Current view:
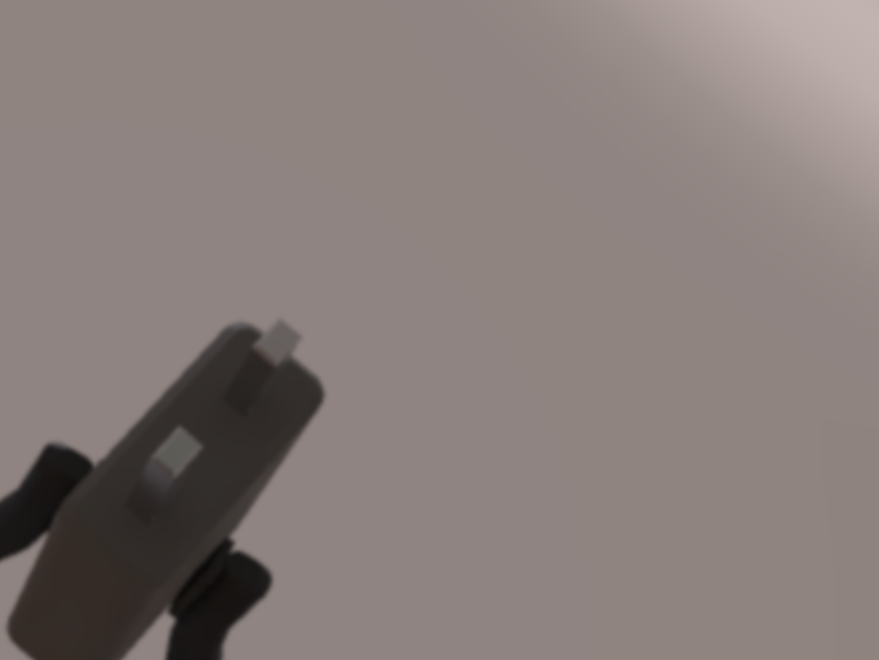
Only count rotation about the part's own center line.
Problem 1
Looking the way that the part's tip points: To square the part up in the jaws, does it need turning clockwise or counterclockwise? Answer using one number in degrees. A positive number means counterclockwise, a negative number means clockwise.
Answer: -12
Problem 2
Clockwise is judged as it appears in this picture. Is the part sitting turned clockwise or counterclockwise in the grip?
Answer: Clockwise
